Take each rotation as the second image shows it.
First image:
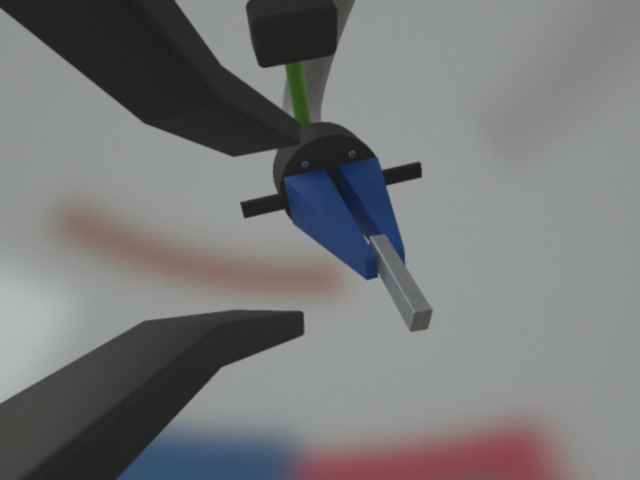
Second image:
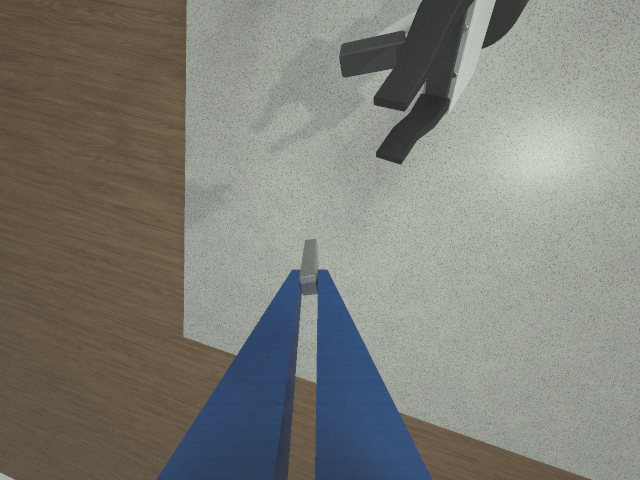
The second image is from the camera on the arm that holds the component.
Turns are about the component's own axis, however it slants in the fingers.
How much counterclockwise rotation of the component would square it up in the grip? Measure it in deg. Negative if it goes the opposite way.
-8
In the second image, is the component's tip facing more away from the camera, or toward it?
Away
